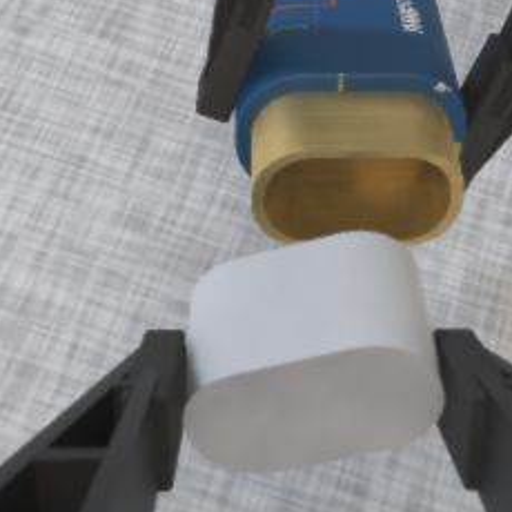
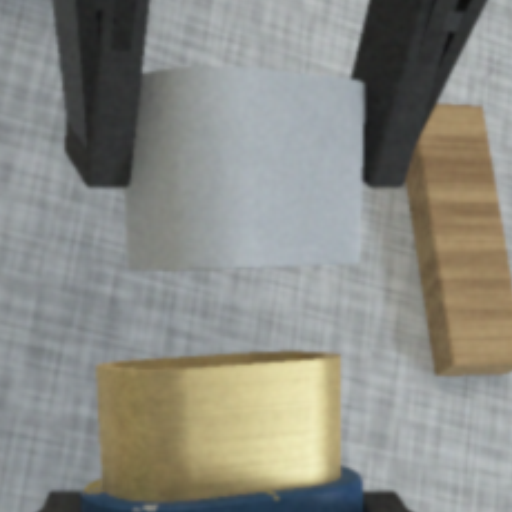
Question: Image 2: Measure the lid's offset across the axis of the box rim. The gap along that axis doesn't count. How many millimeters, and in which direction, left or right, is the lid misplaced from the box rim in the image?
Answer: 4.8 mm, right
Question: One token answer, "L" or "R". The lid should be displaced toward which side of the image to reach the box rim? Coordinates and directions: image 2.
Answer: L
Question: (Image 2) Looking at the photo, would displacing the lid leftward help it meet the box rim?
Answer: Yes
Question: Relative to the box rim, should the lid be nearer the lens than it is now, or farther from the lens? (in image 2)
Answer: Nearer
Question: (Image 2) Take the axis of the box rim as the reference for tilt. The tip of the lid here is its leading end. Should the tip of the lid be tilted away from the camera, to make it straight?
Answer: No
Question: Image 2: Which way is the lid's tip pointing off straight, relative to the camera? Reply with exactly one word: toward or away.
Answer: away
